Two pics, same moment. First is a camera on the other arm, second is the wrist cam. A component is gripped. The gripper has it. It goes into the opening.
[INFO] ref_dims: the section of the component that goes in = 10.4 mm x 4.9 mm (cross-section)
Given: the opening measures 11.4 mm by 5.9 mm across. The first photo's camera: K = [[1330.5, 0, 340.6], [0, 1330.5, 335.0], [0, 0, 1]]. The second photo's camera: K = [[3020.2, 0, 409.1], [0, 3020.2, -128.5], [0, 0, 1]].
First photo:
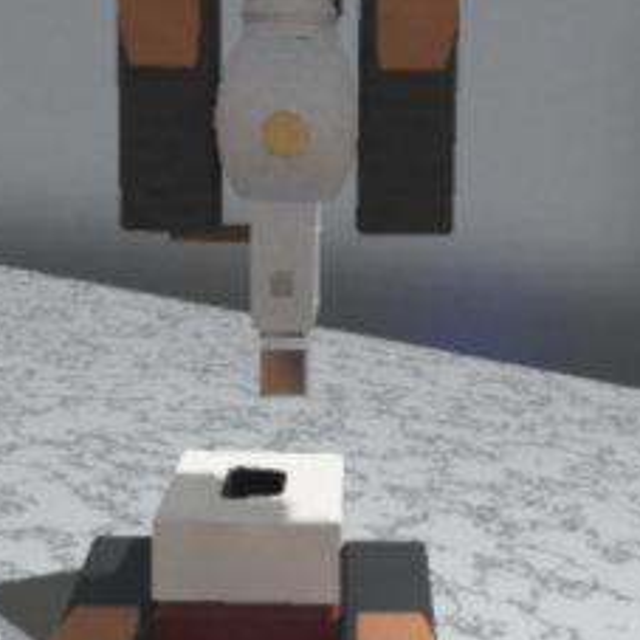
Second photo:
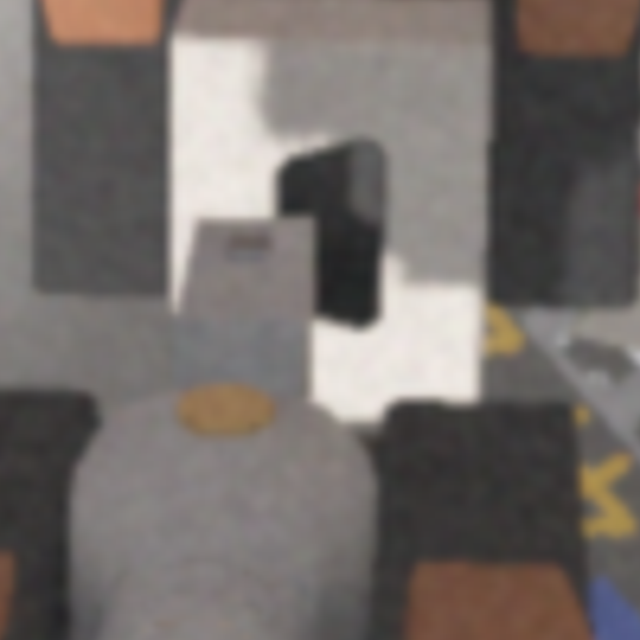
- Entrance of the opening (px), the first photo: [255, 482]
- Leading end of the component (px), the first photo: [285, 387]
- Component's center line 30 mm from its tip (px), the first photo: [289, 89]
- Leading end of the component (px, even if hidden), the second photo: [264, 313]
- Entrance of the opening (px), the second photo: [328, 235]
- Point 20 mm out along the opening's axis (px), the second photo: [309, 393]
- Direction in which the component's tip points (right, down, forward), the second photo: [0.02, -0.29, 0.96]
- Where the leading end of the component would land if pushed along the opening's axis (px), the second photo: [276, 238]
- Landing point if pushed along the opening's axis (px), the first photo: [284, 481]
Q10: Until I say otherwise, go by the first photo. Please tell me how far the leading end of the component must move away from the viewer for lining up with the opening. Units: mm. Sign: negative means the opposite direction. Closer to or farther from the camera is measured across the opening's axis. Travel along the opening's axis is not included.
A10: -0.1
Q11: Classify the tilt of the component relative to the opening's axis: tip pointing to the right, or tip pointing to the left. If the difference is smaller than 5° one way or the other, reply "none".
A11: none
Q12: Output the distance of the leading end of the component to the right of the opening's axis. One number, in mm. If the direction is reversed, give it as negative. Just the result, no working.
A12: 3.0
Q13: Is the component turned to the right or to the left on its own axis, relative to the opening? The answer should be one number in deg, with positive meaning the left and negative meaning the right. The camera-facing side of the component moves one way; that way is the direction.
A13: 0
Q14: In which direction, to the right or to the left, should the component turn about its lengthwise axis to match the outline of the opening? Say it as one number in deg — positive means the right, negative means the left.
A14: 0
